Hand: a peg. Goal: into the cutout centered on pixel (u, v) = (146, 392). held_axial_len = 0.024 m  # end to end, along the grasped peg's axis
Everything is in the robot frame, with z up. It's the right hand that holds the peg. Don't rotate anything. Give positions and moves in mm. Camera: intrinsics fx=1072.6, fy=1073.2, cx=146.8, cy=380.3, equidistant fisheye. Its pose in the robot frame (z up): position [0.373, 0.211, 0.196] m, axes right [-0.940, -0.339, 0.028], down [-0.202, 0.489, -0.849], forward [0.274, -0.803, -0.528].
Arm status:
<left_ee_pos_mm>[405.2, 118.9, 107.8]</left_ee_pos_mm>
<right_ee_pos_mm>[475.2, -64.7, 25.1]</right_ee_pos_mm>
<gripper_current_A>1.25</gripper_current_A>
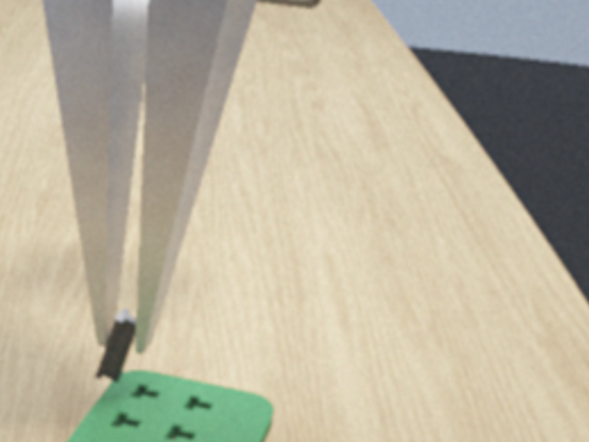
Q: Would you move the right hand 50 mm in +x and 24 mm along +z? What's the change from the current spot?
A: [50.0, 0.0, 24.0]
